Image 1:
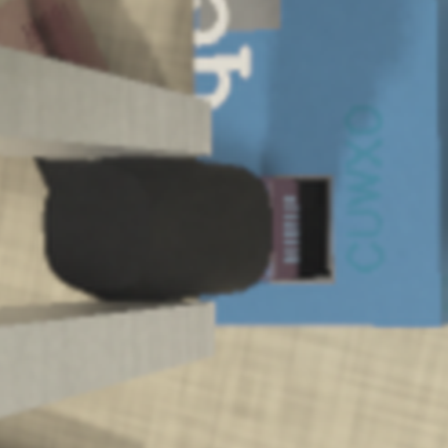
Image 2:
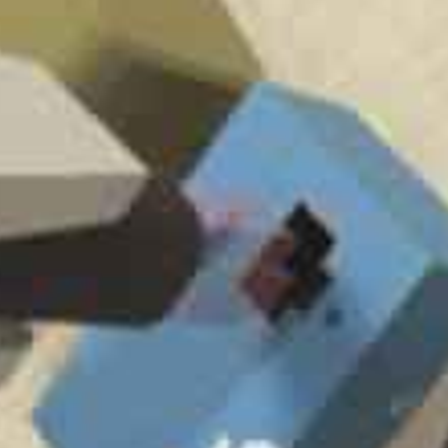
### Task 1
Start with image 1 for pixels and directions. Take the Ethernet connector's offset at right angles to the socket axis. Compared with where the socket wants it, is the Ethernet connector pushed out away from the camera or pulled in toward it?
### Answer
Pushed out
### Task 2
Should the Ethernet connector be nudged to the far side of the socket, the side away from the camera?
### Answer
No
